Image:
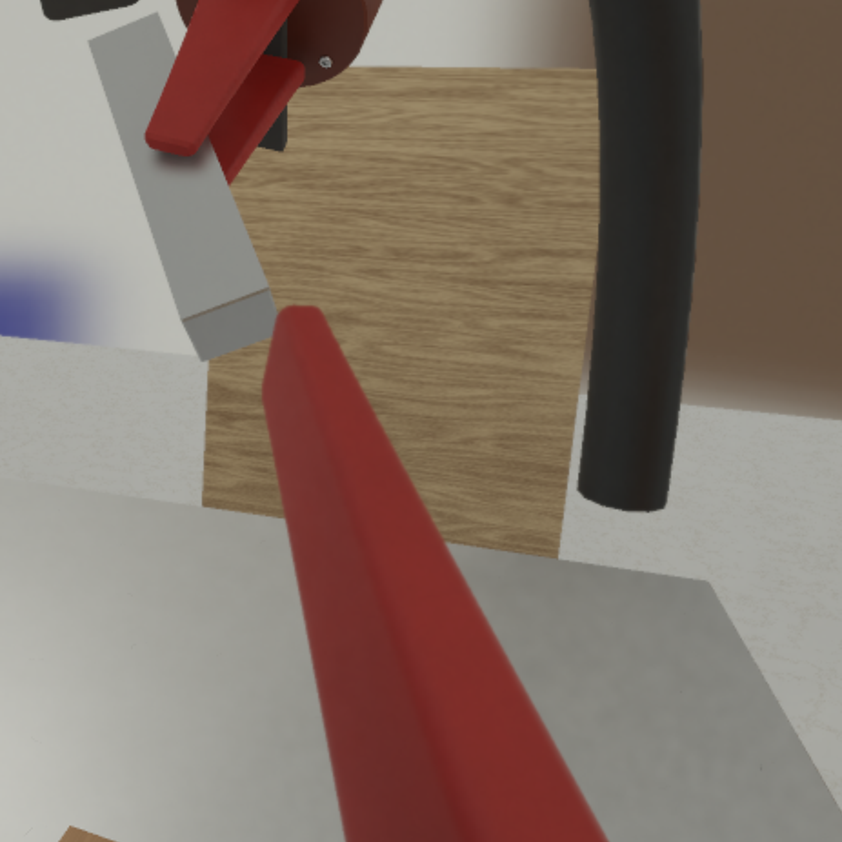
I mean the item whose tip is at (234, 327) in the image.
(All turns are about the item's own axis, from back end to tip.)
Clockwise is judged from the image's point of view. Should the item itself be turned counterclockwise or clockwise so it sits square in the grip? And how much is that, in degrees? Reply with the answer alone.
10° clockwise
